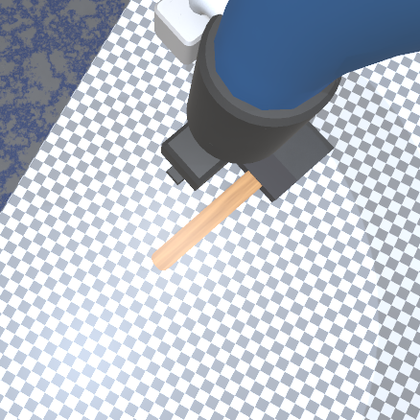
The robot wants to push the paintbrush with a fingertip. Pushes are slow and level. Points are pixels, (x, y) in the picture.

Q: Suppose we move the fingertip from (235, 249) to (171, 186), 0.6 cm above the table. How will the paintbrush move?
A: It slides, and turns clockwise by about 30° (seen from above).
